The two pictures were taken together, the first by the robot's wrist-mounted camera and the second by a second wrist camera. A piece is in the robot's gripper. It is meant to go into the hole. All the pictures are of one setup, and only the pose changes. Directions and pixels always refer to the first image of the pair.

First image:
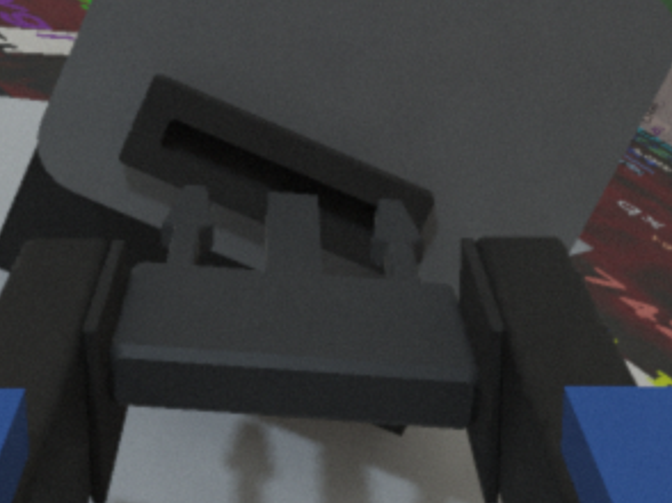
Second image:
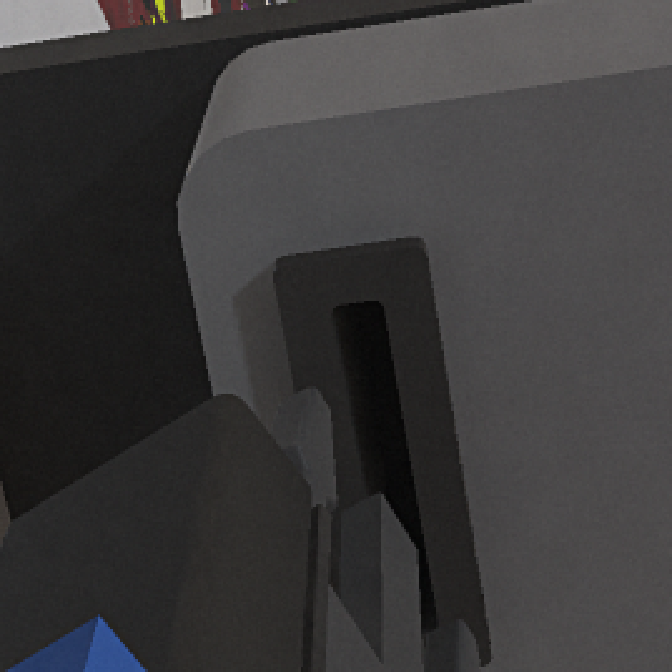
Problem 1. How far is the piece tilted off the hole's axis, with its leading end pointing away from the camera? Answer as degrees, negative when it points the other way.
0

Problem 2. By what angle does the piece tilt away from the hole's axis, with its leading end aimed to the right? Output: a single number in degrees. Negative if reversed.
-1

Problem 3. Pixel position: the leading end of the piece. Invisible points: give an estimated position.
(292, 205)

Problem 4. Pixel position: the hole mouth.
(276, 180)

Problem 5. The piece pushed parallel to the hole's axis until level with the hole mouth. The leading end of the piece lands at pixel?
(292, 195)

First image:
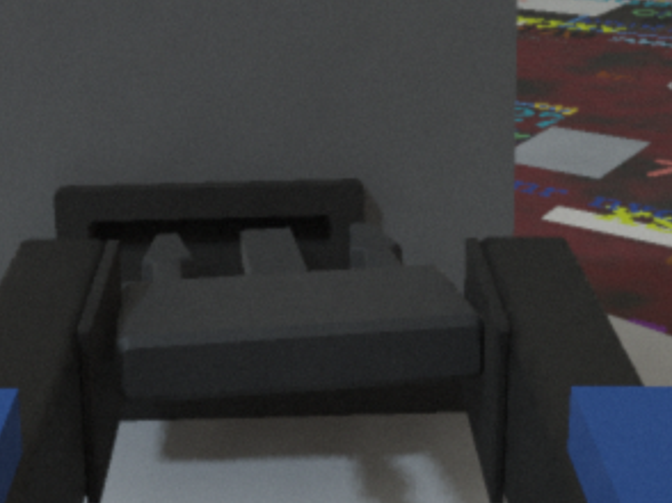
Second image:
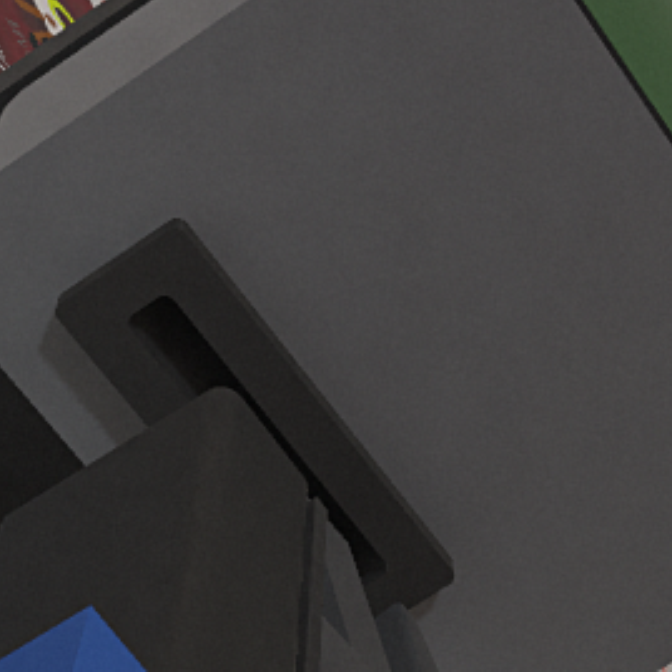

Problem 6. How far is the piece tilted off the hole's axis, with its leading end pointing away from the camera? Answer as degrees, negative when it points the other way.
8

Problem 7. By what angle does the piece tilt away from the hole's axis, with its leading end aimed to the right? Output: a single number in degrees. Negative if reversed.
-4

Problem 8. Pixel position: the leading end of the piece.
(265, 242)

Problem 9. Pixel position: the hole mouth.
(210, 234)

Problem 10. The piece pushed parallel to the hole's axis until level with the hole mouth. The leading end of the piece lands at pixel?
(265, 235)
